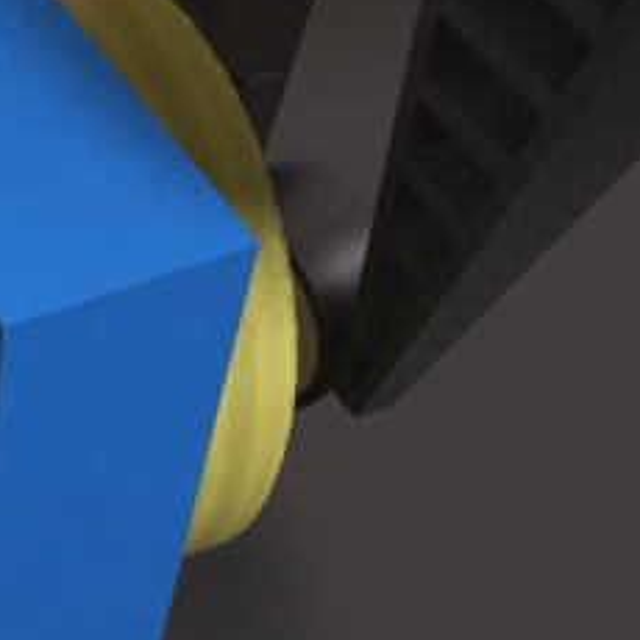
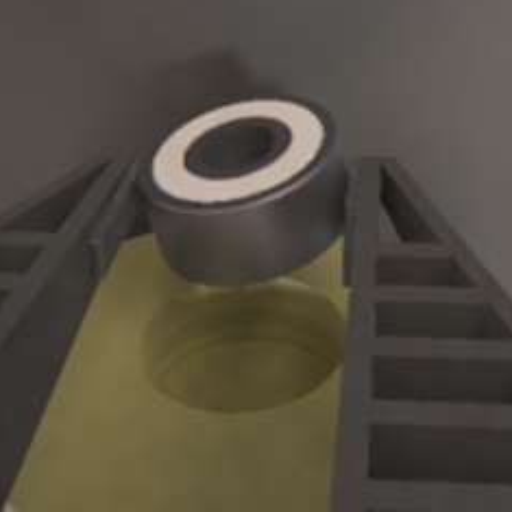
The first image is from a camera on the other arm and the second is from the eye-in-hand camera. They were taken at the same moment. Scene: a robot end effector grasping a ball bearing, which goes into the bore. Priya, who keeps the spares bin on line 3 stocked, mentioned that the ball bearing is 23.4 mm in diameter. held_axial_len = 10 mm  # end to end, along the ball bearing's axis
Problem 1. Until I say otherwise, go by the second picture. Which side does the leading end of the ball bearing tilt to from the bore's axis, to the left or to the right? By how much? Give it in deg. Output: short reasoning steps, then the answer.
Leading end at (256, 217)
10 mm back along its center line: (237, 146)
If it were straight, that would be at (253, 140)
The difference has a component of 16.3 px to the left
At about 8.79 px/mm, that's 16.3 / 8.79 = 1.9 mm
Its back end leans asin(1.9 / 10) = 11° that way, so its leading end points to the right
So: Right, 11°

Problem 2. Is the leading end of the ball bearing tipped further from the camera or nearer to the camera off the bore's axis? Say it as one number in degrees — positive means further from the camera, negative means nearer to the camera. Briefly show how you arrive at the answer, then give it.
If it were straight, the ball bearing would be seen about 59° from end-on
It's seen about 54° from end-on
Its back end leans 59 - 54 = 5° nearer to the camera, so its leading end points further from the camera
So: 5

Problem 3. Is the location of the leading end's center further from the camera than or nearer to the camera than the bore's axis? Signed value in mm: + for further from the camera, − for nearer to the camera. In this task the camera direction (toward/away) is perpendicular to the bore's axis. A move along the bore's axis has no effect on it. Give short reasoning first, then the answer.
The second picture: leading end at (256, 217), bore at (244, 337)
The first picture: leading end at (252, 309), bore at (146, 299)
Let g be the gap along the axis, d the offset away from the second picture's camera, and s the offset to the right in the second picture
s ≈ 1.9 mm
In the second picture it looks 13.2 mm out along the axis: 0.79 g + 0.62 d - 0.01 s = 13.2
In the first picture it looks 10.1 mm out along the axis: 0.9 g - 0.37 d + 0.24 s = 10.1
Solving: g = 12.8 mm, d = 5.0 mm
So: 5.0
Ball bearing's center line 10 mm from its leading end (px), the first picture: (326, 263)
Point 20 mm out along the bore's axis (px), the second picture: (238, 185)
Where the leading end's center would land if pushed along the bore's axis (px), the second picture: (259, 309)
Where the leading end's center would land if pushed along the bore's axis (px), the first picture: (144, 345)

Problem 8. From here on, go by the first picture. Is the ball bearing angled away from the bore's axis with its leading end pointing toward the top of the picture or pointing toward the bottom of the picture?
Down

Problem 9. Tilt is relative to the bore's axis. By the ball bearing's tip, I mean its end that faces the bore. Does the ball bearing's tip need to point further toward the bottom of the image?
No

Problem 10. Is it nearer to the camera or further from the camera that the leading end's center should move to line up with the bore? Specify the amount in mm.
Nearer, 3.2 mm

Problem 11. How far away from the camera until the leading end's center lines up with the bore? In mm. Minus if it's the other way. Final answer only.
-3.2
